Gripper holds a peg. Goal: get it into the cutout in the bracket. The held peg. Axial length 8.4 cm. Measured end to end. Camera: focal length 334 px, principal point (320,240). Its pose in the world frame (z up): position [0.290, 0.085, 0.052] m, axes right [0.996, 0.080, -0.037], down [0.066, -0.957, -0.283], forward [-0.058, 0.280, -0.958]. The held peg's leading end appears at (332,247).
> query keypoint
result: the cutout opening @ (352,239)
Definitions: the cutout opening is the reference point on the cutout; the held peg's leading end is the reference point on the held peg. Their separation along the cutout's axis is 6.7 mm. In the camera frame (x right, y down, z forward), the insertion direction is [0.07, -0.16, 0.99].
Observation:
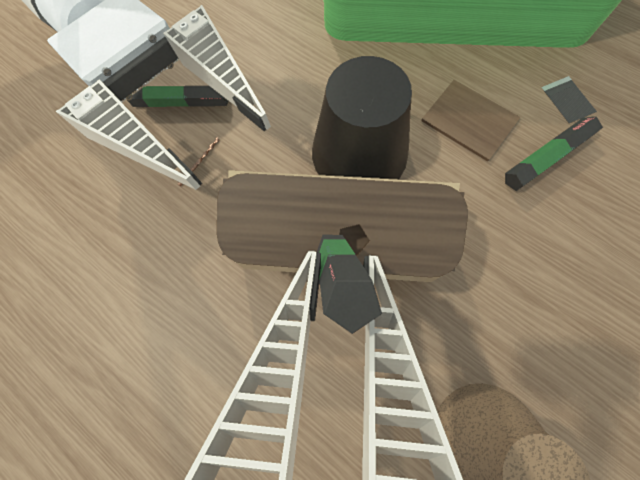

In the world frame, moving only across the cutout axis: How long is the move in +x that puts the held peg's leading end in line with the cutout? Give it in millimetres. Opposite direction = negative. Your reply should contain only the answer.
11
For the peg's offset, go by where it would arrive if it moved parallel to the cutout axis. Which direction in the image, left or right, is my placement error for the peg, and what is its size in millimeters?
Left, 11 mm
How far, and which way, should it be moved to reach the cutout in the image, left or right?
11 mm right
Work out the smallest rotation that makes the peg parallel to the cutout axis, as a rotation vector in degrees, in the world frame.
[0, -5, -3]
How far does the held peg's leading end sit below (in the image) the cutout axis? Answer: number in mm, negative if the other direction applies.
3
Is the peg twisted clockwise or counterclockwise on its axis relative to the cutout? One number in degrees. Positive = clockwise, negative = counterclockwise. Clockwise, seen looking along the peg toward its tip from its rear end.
15
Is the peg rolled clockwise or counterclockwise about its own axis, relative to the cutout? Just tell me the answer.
Clockwise
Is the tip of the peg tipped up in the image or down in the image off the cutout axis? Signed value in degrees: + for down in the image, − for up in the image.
-1
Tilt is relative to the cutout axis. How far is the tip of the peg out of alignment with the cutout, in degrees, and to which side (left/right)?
6 degrees, left
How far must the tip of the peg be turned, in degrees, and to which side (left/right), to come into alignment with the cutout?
6 degrees, right
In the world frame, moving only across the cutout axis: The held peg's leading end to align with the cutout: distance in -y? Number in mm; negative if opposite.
-4
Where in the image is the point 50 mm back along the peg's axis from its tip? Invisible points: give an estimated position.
(341,273)
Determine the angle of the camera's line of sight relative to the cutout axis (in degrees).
9 degrees
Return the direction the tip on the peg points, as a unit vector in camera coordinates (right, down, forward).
[-0.03, -0.17, 0.99]
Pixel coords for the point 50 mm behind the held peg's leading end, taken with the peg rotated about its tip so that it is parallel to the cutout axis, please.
(327,271)
